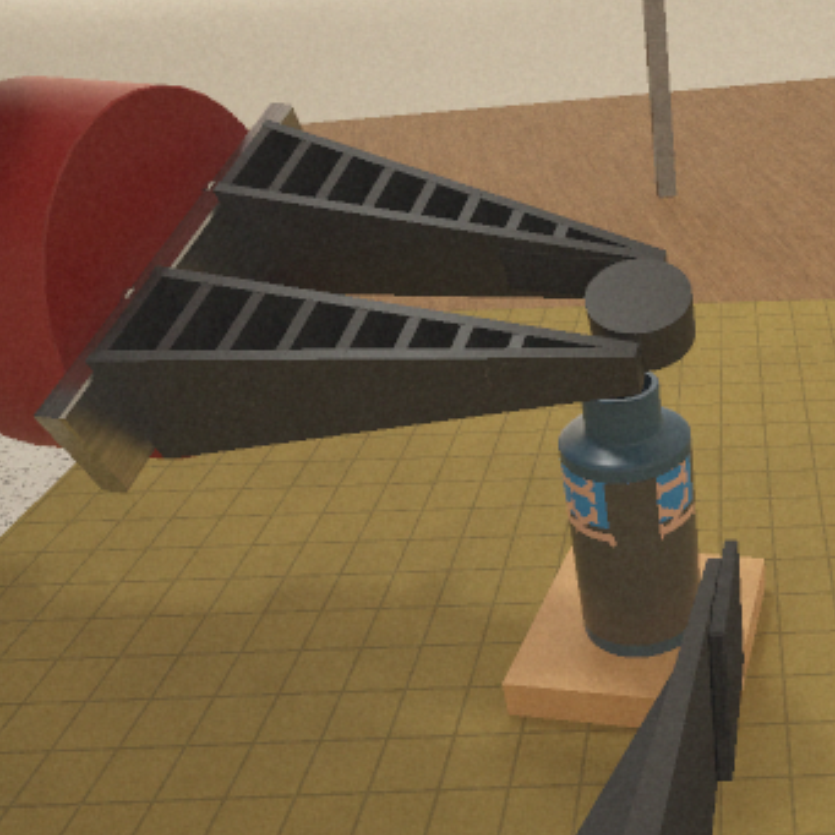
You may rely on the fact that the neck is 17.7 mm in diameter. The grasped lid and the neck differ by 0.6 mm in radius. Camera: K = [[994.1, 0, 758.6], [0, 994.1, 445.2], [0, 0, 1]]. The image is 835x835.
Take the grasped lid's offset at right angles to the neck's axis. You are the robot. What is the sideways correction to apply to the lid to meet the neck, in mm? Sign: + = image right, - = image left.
-6 mm

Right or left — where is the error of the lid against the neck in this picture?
Right

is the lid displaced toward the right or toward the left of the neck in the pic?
toward the right

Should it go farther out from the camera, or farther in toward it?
Farther out from the camera, 4 mm.

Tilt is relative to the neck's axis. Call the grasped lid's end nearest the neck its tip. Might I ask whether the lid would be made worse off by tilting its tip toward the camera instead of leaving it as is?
No

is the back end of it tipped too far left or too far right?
left
